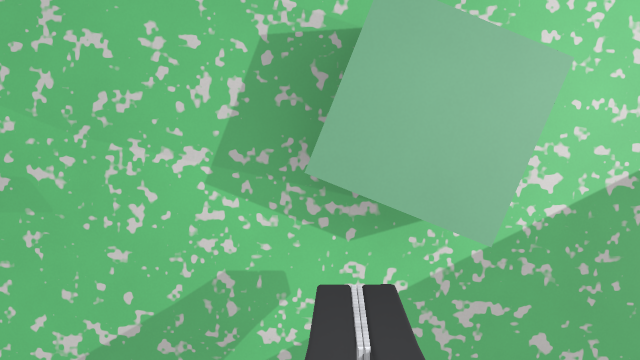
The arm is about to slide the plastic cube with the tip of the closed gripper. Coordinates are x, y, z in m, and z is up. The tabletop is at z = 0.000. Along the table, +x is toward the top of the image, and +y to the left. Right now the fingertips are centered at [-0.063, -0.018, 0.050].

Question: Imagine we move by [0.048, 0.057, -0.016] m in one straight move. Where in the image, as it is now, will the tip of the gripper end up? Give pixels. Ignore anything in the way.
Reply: [168, 132]

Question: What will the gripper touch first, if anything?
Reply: Nothing

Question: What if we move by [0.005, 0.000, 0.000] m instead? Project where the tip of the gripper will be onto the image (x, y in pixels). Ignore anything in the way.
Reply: [356, 283]

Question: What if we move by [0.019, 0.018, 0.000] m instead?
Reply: [294, 232]
